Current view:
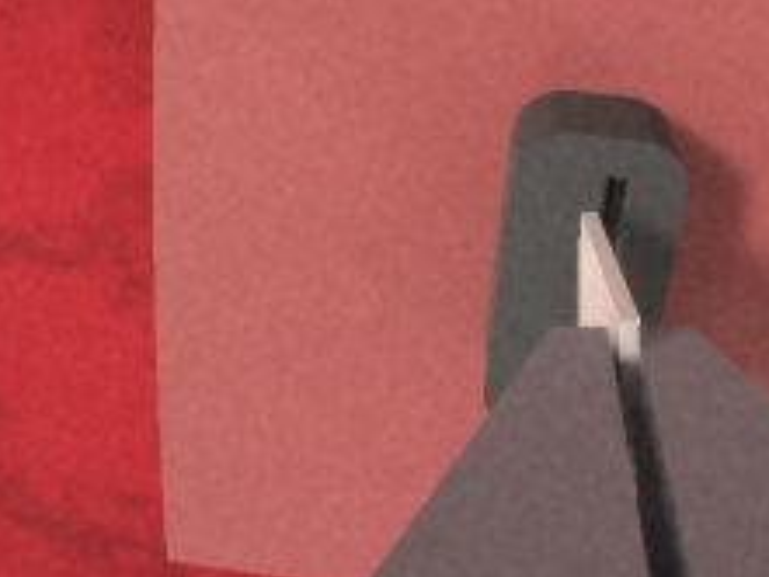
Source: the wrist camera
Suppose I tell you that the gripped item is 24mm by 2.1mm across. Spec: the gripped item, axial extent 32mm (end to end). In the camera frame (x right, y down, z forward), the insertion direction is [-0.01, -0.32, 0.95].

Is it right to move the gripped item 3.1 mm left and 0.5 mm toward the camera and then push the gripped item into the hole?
No. That move goes the wrong way. Tilt the gripped item's tail end 5° left and 6° away from the camera, pivoting on its leading end. Twist it 7° clockwise, as seen from its tail end. Shift the gripped item 3.1 mm right and 0.5 mm toward the camera. Then slide it straight in.
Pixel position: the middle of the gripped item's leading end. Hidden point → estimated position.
[587, 295]
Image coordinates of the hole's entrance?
[605, 259]
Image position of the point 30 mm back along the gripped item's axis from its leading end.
[624, 409]
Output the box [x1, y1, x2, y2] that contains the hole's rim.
[582, 179, 629, 333]
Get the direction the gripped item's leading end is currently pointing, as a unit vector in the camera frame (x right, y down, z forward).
[-0.09, -0.21, 0.97]
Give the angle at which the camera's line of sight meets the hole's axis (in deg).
31°
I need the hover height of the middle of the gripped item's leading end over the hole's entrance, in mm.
7.9 mm
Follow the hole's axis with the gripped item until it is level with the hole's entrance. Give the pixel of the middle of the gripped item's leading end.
[583, 265]
